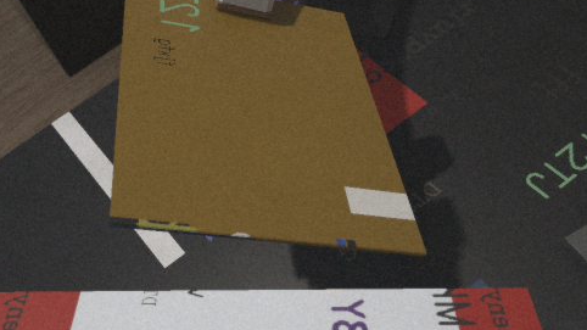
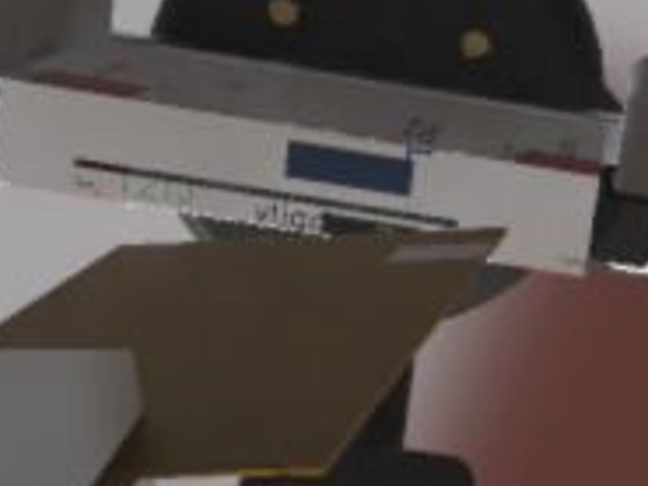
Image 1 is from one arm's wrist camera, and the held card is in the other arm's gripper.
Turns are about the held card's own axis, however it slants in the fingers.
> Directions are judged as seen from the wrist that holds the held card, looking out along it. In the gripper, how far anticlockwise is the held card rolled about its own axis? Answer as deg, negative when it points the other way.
-1
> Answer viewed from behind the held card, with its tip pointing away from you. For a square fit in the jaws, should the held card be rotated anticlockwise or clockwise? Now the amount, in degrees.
Anticlockwise, 1 degree
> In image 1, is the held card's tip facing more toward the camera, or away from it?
Toward
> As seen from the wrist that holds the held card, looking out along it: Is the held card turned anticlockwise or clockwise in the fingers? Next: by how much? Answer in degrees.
Clockwise, 1 degree
